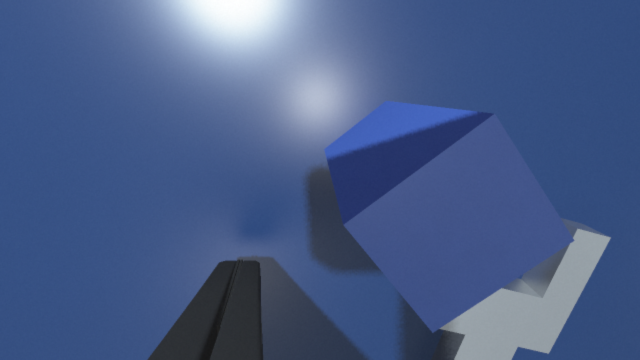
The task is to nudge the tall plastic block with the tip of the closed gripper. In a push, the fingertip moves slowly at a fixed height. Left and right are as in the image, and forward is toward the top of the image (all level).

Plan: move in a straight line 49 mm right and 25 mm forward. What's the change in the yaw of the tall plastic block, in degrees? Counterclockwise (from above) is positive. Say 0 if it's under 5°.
44

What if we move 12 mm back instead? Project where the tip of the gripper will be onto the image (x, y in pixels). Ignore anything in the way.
(242, 298)
